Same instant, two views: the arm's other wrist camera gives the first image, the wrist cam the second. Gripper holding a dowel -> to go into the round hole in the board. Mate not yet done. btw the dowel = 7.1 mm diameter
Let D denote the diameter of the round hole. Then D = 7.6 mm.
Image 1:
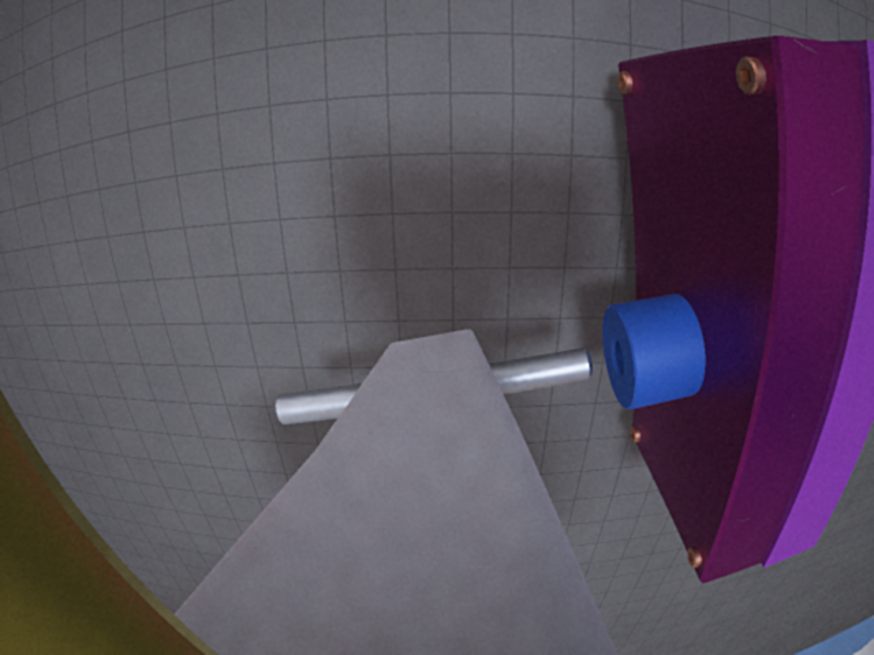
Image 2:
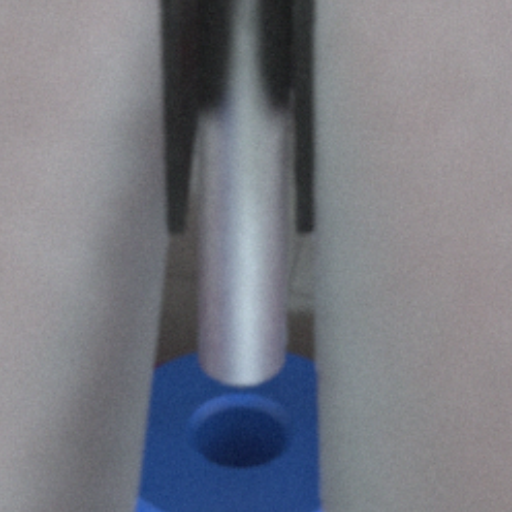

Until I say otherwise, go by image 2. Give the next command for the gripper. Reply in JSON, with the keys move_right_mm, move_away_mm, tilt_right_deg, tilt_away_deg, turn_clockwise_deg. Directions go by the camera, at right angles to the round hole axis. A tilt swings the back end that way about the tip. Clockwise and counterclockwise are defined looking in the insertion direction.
{"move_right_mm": 0.0, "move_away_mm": 0.0, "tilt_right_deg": 0, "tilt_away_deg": 0, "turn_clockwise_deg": 0}
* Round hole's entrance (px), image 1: x=617, y=357
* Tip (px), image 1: x=589, y=363
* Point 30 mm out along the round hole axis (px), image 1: x=480, y=382
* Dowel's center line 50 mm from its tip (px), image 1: x=361, y=399
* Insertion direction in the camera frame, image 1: [0.98, -0.17, -0.08]
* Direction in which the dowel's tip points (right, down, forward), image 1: [0.98, -0.16, -0.08]
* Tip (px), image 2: x=241, y=367
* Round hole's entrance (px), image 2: x=241, y=429
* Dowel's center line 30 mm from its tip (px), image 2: x=245, y=33
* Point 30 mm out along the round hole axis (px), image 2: x=243, y=108
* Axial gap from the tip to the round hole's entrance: 6 mm
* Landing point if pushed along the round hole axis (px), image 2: x=241, y=429
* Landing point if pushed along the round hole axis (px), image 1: x=617, y=357
